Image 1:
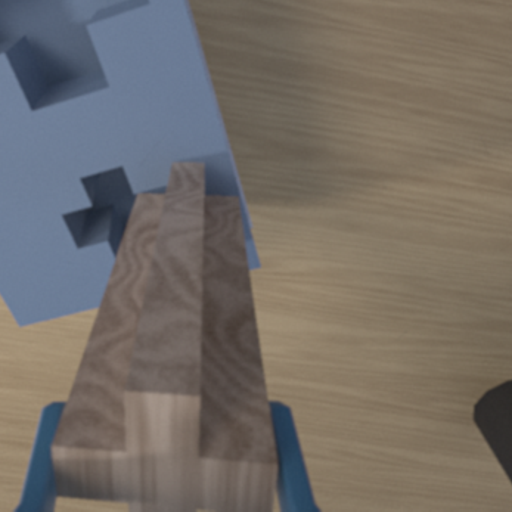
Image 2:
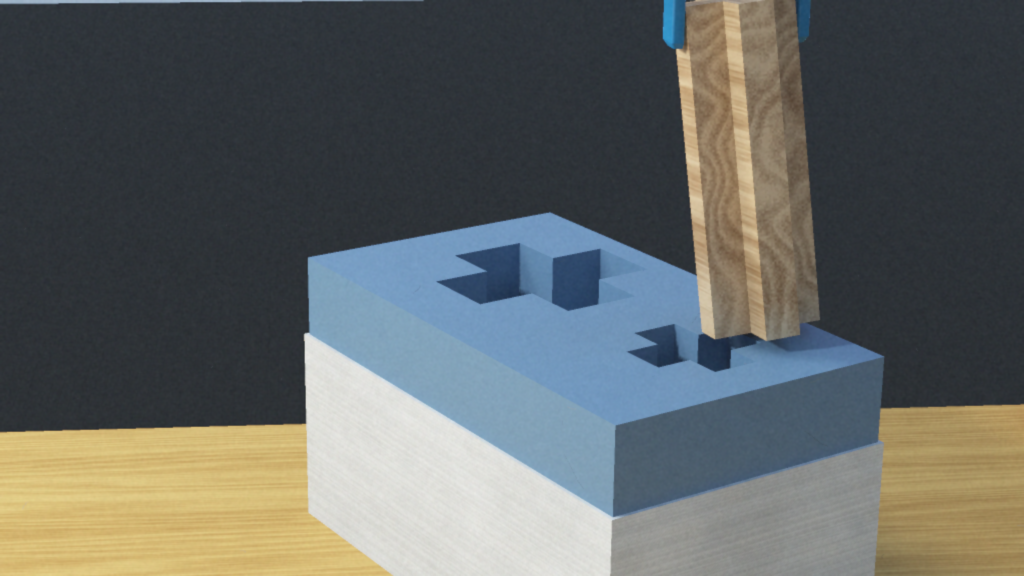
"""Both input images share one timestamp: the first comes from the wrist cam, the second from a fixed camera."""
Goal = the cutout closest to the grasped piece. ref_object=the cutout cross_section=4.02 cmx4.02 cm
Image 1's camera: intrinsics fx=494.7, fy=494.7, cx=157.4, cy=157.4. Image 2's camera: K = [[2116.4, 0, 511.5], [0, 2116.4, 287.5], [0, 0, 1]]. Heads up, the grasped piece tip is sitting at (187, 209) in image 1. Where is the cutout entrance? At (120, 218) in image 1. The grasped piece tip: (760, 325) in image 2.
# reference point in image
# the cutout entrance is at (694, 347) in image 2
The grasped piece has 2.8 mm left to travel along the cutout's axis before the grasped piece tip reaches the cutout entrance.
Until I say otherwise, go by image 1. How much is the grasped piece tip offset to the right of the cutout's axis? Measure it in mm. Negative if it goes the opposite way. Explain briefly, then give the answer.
Tip at (187, 209), cutout at (120, 218)
Gap along the axis ≈ 2.8 mm
Pushed straight in, it lands at (187, 205)
Its miss has a component of 66.4 px to the right
Scale that way ≈ 2.76 px/mm
Offset = 66.4 / 2.76 = 24.1 mm
Answer: +24.1
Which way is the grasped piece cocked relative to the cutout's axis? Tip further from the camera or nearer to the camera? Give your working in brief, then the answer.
If it were straight, the grasped piece would be seen about 32° from end-on
It's seen about 25° from end-on
Its rear end leans 32 - 25 = 7° nearer to the camera, so its tip points further from the camera
Answer: further
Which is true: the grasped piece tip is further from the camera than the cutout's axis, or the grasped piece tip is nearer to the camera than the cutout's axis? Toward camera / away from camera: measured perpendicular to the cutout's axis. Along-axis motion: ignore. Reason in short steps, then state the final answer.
Image 1: tip at (187, 209), cutout at (120, 218)
Image 2: tip at (760, 325), cutout at (694, 347)
Let g be the gap along the axis, d the offset away from image 1's camera, and s the offset to the right in image 1
s ≈ 24.1 mm
In image 1 it looks -6.2 mm out along the axis: 0.55 g + 0.83 d - 0.1 s = -6.2
In image 2 it looks 7.6 mm out along the axis: 0.94 g - 0.33 d + 0.12 s = 7.6
Solving: g = 2.8 mm, d = -6.4 mm
Answer: nearer
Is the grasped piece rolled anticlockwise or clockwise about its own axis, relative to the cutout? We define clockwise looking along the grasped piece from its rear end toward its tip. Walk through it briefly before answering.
Across its tip, its midline runs from (138, 207) to (237, 211)
Matched to the cutout, that would run from (140, 220) to (236, 197)
So it's rolled about 17° clockwise
Answer: clockwise
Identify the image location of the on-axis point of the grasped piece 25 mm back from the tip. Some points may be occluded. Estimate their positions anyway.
(184, 243)
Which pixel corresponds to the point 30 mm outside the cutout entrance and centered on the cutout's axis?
(113, 271)
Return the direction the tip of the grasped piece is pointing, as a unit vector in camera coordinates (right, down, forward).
[0.10, -0.32, 0.94]
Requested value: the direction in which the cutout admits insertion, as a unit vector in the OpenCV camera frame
[0.01, -0.44, 0.90]
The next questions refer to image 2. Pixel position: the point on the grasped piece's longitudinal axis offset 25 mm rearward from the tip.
(754, 248)
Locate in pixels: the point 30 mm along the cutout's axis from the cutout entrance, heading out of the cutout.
(698, 254)
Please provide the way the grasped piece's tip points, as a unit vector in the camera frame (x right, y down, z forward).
[0.11, 0.97, 0.23]
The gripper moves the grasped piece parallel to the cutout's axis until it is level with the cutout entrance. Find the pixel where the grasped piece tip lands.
(760, 334)
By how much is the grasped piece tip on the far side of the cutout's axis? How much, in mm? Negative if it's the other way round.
+14.5
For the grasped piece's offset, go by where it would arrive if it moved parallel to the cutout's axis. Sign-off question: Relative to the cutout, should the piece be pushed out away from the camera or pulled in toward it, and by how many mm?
In toward the camera, 14.5 mm
